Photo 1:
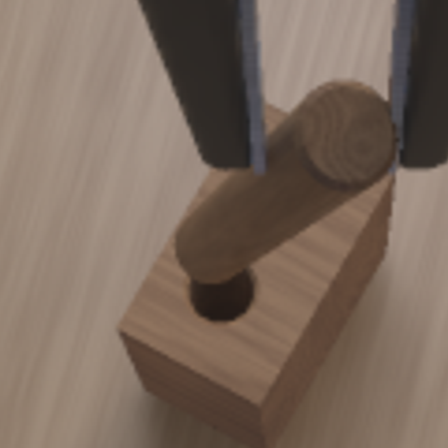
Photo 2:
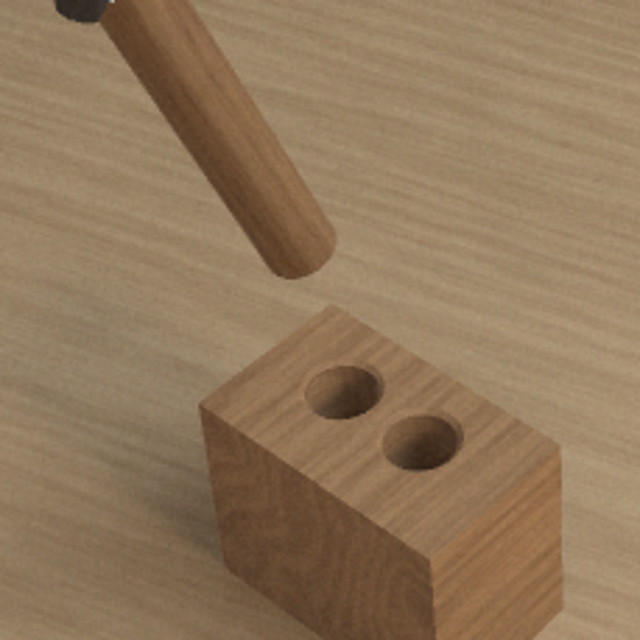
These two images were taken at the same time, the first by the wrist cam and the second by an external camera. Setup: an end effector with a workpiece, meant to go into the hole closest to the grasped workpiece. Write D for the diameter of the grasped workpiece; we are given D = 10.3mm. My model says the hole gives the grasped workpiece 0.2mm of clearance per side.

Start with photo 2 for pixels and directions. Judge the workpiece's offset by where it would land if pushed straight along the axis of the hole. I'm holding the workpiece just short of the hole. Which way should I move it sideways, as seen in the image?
Right.
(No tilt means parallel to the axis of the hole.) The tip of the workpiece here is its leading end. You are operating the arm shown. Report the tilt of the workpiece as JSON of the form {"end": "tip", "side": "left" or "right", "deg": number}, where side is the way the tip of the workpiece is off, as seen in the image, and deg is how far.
{"end": "tip", "side": "right", "deg": 17}
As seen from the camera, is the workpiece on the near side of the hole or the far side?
far
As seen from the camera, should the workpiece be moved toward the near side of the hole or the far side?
near
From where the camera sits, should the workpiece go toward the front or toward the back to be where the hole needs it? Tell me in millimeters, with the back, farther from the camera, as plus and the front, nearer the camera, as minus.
-1.0 mm
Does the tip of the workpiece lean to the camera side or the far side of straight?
It leans to the far side, by 10°.
